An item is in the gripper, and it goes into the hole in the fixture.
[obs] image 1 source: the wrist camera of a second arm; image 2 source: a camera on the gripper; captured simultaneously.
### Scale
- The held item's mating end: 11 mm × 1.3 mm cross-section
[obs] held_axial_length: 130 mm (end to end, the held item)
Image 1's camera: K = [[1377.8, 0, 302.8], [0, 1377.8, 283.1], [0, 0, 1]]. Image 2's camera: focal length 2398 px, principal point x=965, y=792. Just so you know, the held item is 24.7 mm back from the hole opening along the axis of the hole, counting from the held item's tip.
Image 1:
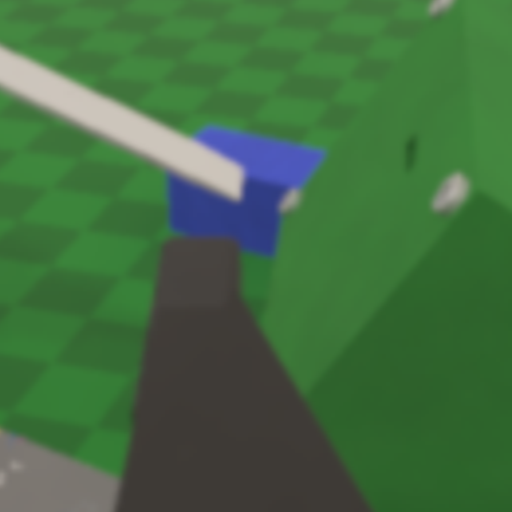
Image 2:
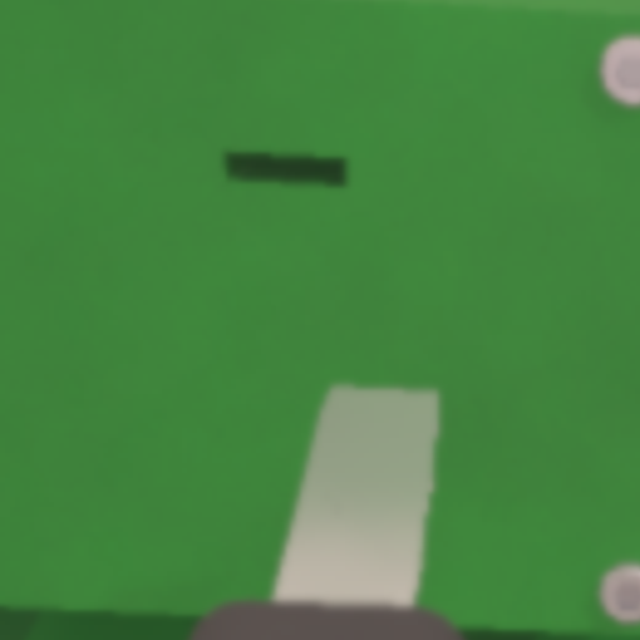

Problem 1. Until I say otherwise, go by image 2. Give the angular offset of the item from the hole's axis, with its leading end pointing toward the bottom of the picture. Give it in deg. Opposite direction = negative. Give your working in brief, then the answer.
Leading end at x=385, y=392
50 mm back along its center line: x=346, y=597
If it were straight, that would be at x=276, y=562
The difference has a component of 38.4 px toward the bottom of the picture
At about 11.65 px/mm, that's 38.4 / 11.65 = 3.3 mm
Its rear end leans asin(3.3 / 50) = 4° that way, so its leading end points toward the top of the picture
So: -4
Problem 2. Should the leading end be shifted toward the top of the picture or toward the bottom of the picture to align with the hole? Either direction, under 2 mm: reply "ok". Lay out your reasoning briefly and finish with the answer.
Leading end at x=385, y=392, hole at x=286, y=169
Gap along the axis ≈ 24.7 mm
Pushed straight in, it lands at x=425, y=329
Its miss has a component of 162.8 px toward the bottom of the picture
Scale that way ≈ 9.36 px/mm
Offset = 162.8 / 9.36 = 17.4 mm
So: up
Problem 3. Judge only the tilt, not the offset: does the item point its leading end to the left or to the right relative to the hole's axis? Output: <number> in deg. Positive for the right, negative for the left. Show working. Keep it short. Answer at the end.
Leading end at x=385, y=392
50 mm back along its center line: x=346, y=597
If it were straight, that would be at x=276, y=562
The difference has a component of 64.2 px to the right
At about 12.39 px/mm, that's 64.2 / 12.39 = 5.2 mm
Its rear end leans asin(5.2 / 50) = 6° that way, so its leading end points to the left
So: -6
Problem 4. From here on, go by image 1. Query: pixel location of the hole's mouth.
x=410, y=154
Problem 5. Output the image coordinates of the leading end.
x=240, y=184
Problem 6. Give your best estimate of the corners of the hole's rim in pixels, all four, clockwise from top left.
x=414, y=133, x=414, y=163, x=405, y=176, x=405, y=145
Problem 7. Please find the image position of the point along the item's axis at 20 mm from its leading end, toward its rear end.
x=137, y=135
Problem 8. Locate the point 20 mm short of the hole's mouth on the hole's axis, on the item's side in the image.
x=319, y=96
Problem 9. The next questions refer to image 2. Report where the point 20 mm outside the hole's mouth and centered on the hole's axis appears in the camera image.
x=242, y=208
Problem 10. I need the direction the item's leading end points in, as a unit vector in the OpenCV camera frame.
[-0.15, -0.48, 0.86]
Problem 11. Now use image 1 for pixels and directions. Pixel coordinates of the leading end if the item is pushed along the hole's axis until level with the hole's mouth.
x=355, y=256
